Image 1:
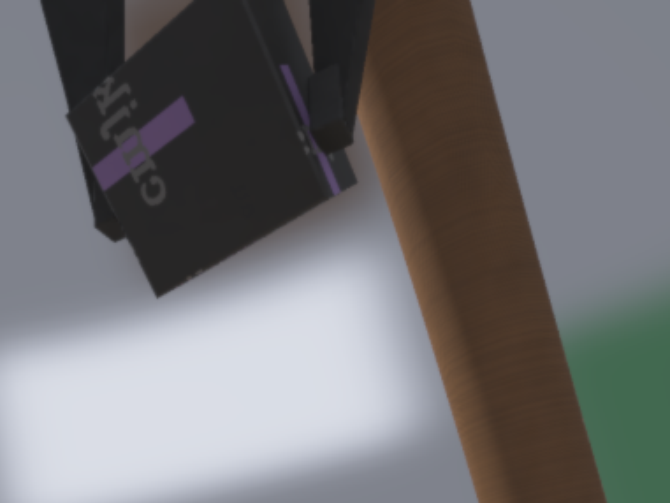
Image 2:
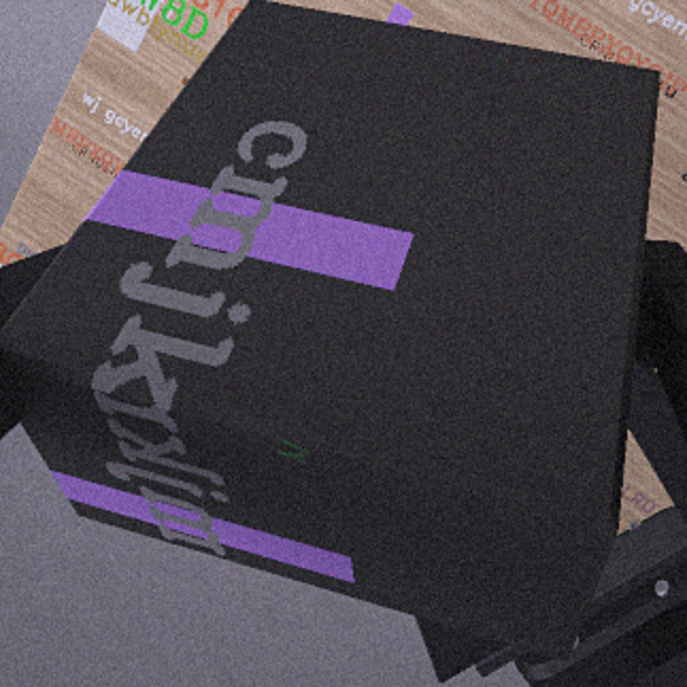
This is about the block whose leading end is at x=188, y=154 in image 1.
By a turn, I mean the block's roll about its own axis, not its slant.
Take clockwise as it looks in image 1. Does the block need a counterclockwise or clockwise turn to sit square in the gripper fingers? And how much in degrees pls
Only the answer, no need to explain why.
10° clockwise
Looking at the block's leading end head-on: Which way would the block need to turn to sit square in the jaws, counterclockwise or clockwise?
clockwise
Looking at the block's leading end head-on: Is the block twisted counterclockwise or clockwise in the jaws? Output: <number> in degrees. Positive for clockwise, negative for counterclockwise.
-10
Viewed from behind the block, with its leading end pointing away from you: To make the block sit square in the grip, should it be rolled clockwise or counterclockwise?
counterclockwise
